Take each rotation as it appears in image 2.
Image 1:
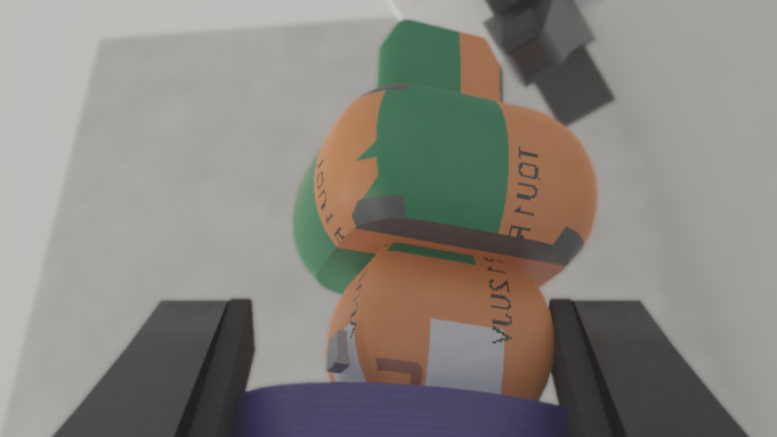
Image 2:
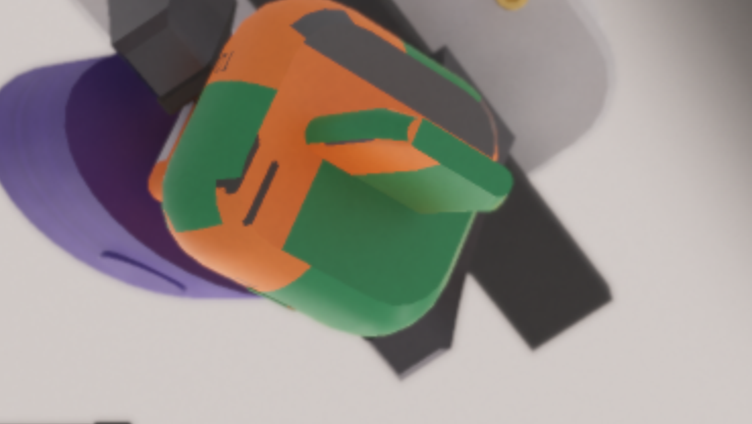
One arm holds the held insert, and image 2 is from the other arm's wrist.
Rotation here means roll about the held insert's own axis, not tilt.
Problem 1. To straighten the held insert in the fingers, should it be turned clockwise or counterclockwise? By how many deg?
Clockwise, 20°
